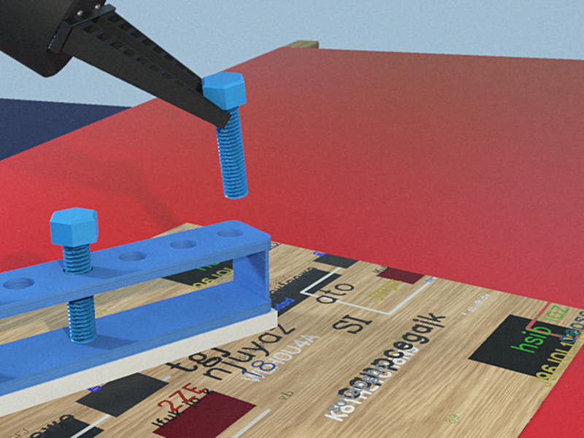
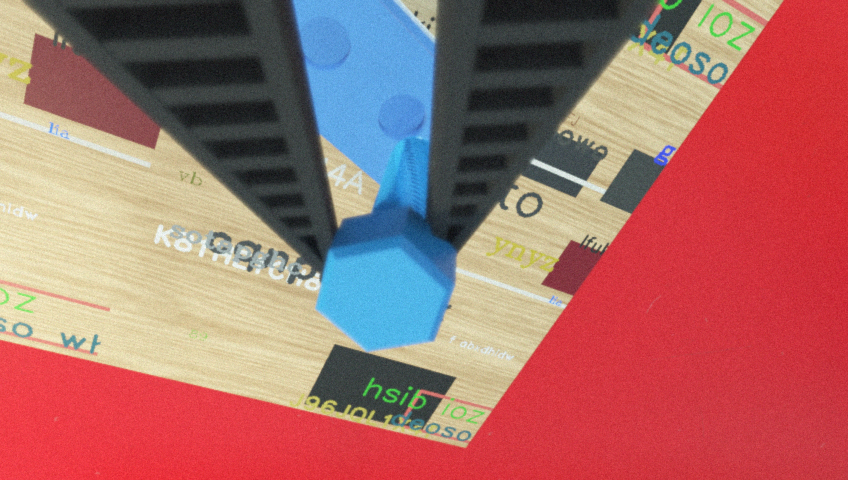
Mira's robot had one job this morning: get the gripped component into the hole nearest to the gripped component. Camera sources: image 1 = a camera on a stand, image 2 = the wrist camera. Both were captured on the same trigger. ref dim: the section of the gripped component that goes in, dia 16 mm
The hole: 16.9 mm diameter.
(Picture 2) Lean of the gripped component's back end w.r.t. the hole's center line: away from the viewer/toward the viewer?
toward
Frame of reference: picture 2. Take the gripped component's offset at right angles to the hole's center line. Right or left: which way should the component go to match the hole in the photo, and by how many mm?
Left, 0.8 mm
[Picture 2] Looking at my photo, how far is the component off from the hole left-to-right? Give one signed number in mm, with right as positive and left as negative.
+0.8 mm
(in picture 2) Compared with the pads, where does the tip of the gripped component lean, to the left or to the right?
right
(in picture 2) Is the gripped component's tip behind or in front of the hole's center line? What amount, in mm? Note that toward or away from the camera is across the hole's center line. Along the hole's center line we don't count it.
behind, 4.3 mm
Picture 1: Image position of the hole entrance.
(230, 233)
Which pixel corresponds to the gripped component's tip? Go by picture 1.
(236, 193)
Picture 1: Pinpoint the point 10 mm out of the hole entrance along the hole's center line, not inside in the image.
(229, 218)
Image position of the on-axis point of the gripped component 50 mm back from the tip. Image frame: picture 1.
(227, 121)
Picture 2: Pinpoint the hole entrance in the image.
(402, 118)
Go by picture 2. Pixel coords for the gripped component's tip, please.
(415, 159)
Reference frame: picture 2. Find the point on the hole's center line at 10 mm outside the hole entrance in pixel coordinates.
(405, 128)
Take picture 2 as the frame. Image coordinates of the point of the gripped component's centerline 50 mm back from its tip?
(398, 234)
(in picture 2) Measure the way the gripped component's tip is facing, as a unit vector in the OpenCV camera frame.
[0.06, -0.47, 0.88]
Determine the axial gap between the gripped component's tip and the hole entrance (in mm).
26.2 mm
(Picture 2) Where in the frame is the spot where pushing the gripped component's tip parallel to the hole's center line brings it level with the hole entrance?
(407, 129)
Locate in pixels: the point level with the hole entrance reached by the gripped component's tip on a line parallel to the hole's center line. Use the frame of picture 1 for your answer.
(236, 232)
